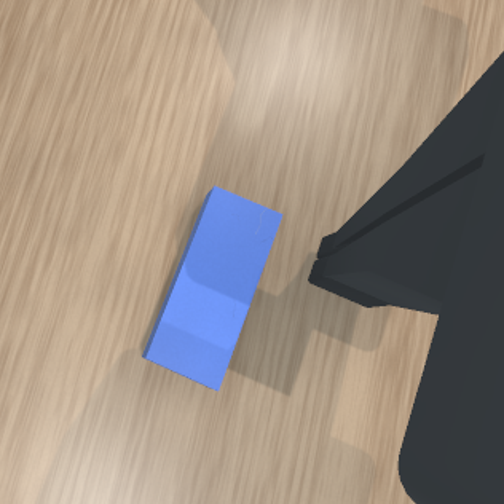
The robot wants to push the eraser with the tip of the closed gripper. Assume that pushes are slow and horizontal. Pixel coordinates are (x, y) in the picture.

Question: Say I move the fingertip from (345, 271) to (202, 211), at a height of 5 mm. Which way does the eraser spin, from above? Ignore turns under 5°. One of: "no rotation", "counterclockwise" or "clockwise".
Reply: counterclockwise
